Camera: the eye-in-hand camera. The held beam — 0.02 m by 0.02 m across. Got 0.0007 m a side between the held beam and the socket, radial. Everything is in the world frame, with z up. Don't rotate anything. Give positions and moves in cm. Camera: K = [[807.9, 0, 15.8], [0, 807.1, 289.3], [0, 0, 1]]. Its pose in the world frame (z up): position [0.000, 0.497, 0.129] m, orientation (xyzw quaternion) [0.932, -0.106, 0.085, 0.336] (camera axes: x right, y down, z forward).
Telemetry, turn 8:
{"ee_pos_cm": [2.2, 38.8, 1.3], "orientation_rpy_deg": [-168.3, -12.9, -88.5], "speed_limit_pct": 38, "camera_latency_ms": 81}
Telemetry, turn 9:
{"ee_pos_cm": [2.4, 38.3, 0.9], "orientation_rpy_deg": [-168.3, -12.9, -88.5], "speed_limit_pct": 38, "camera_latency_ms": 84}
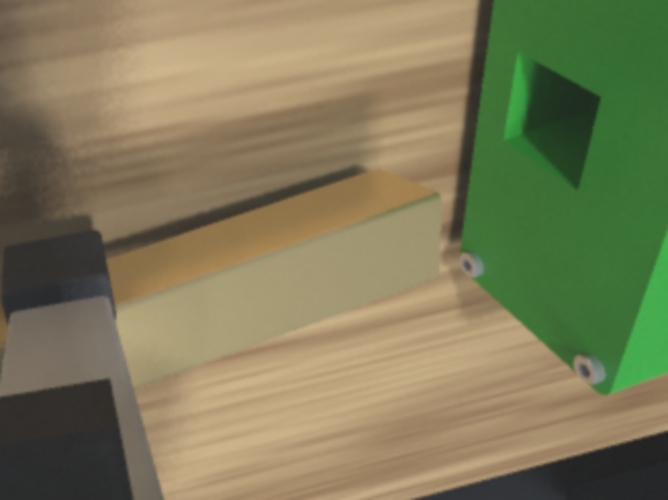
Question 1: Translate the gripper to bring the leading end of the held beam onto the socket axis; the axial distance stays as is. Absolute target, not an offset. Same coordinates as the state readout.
[2.2, 40.0, 1.3]
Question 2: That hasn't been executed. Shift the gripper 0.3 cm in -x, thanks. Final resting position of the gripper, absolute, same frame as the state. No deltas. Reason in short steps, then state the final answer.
Now at [2.4, 38.3, 0.9]
Move by [-0.3, 0.0, 0.0]
x: 2.4 - 0.3 = 2.1
y: 38.3 + 0.0 = 38.3
z: 0.9 + 0.0 = 0.9
So: [2.1, 38.3, 0.9]
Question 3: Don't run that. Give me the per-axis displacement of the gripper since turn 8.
[0.2, -0.5, -0.4]
